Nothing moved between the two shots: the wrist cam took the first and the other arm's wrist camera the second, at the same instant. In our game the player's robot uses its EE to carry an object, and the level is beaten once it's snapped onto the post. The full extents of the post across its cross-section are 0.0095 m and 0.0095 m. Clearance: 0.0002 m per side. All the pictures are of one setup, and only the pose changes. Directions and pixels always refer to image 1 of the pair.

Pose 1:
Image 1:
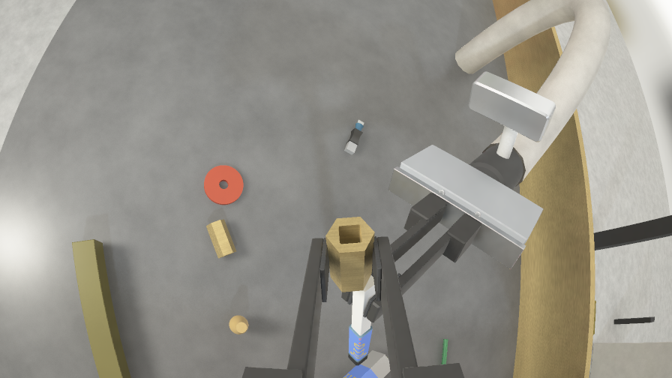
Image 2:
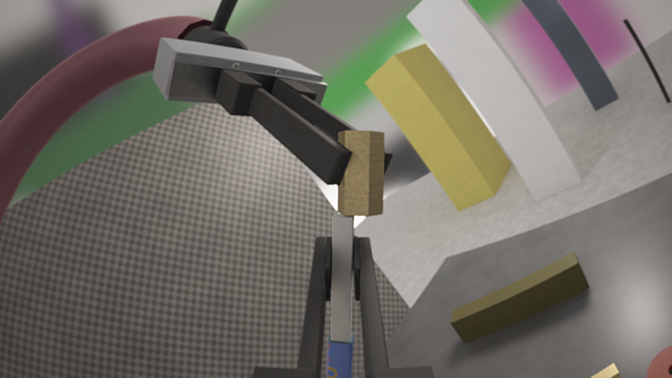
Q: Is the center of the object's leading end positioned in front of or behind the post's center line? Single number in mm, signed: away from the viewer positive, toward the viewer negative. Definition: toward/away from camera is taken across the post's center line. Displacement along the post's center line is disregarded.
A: 2.4
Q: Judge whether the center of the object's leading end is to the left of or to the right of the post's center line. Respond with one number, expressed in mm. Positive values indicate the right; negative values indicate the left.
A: -7.7
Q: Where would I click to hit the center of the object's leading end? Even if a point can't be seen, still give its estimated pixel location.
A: (351, 275)

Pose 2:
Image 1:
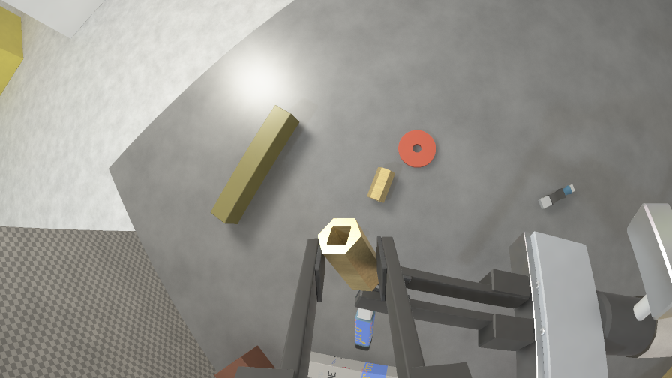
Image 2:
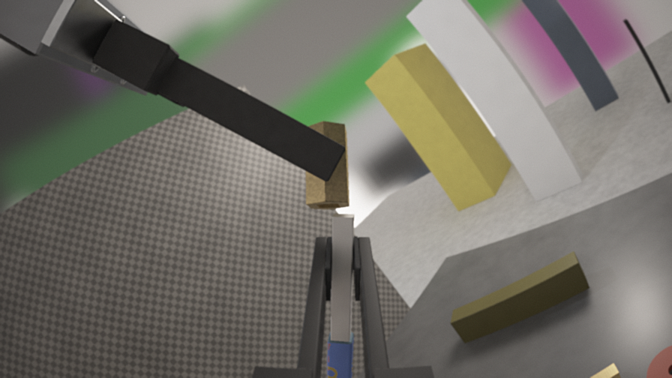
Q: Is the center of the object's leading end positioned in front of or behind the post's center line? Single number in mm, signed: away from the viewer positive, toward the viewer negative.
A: -7.0
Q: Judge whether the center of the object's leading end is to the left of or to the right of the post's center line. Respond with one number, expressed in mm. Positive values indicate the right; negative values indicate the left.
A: -1.1
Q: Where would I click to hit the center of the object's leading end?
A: (366, 274)

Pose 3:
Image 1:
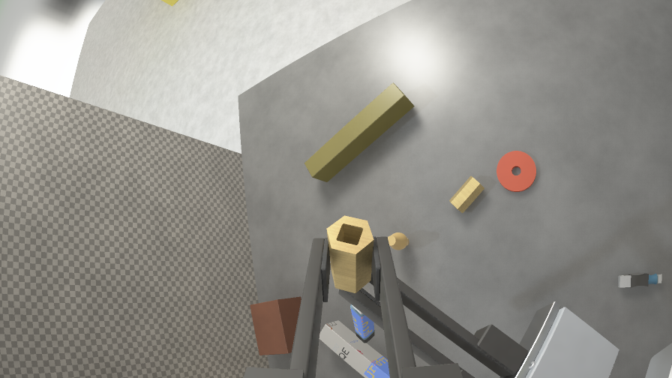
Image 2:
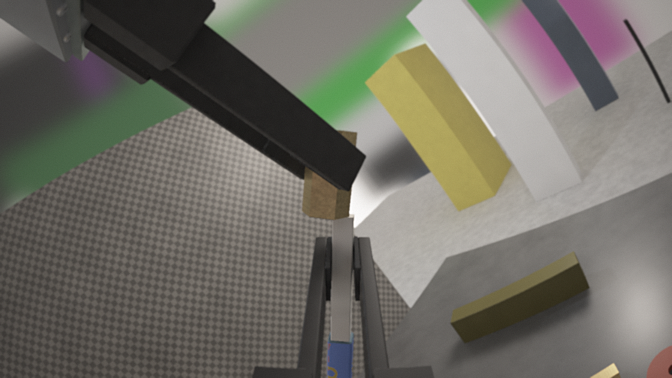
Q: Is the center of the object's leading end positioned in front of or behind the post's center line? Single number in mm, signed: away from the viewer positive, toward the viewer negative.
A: -8.3
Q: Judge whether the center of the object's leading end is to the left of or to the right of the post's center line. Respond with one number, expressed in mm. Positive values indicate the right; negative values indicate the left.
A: -3.6
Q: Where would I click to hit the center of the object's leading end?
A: (350, 275)

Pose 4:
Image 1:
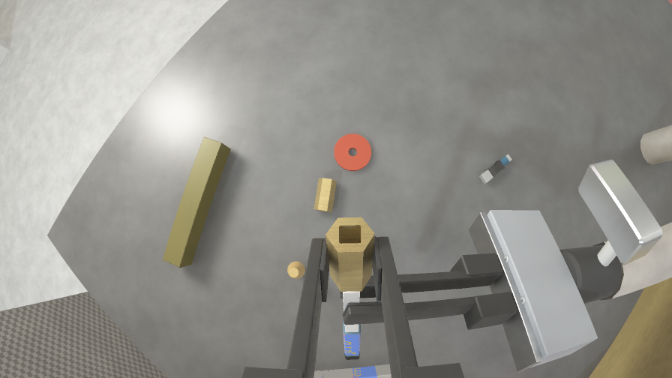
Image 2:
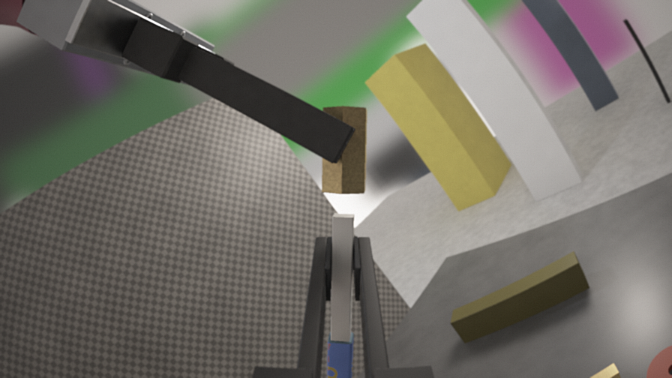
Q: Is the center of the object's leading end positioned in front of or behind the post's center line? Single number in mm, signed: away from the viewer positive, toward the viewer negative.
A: 0.0
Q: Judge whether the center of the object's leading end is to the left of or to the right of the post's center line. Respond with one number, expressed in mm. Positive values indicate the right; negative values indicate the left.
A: 0.0
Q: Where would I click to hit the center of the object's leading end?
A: (351, 275)

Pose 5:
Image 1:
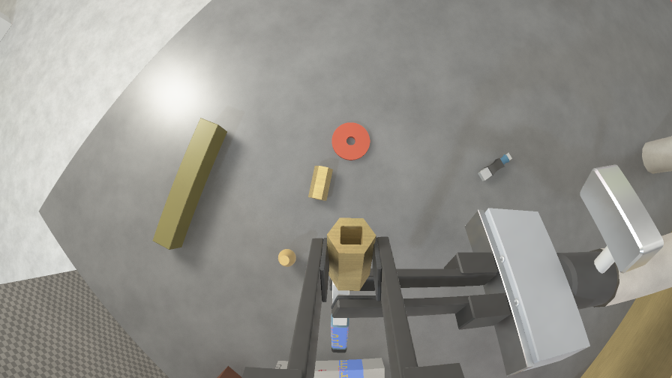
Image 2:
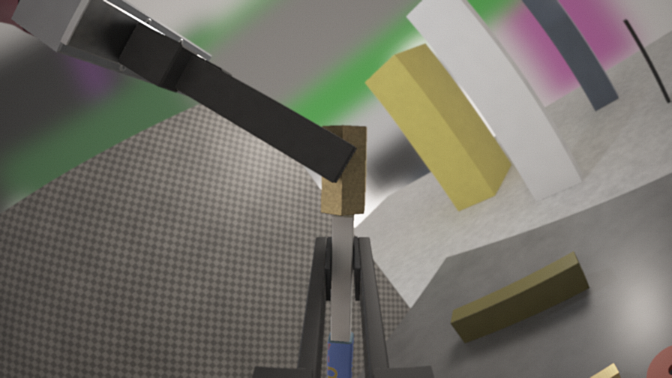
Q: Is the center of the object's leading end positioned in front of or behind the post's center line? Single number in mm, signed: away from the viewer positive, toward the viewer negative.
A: 0.5
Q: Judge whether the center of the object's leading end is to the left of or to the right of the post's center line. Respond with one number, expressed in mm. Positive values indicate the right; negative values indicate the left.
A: 4.0
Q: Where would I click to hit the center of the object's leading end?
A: (348, 274)

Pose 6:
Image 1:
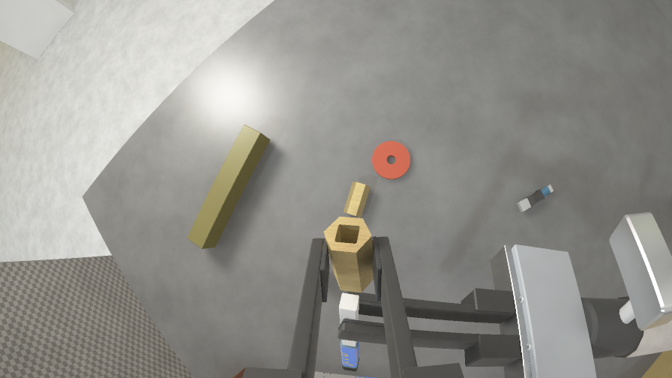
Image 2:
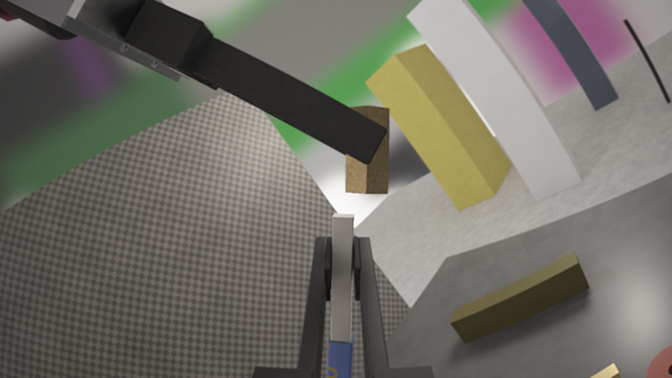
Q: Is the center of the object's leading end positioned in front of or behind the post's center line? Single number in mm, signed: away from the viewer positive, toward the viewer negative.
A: 10.0
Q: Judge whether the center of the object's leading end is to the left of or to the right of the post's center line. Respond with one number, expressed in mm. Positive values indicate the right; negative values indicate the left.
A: 3.0
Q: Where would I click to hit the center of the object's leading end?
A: (354, 276)
